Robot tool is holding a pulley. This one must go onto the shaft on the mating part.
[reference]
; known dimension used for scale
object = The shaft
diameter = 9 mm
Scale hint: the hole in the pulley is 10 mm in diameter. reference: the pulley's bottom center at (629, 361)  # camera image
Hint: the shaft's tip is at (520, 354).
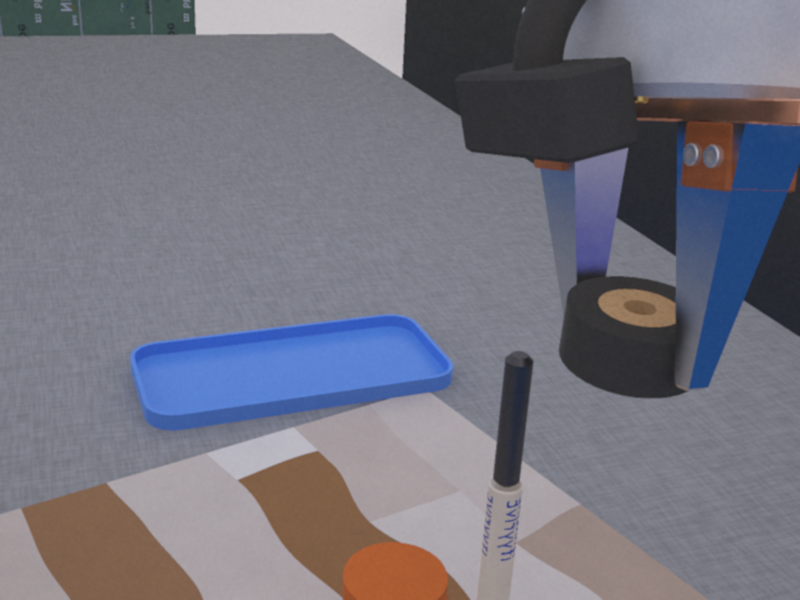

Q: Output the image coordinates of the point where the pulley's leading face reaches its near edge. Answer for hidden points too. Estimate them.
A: (628, 398)
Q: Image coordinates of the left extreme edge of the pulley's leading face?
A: (558, 350)
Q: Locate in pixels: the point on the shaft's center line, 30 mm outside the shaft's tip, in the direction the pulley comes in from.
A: (529, 266)
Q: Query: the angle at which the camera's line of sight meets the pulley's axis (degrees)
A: 62
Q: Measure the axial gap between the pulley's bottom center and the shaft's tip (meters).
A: 0.0010
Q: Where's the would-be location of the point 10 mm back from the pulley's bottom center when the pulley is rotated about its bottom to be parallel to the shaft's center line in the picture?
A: (634, 333)
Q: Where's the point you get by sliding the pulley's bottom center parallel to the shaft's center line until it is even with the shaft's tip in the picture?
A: (629, 364)
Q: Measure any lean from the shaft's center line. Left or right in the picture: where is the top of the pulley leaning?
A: Right
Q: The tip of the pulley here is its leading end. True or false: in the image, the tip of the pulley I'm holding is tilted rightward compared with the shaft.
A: False
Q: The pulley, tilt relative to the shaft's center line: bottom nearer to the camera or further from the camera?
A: Further
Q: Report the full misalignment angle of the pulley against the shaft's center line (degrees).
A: 2
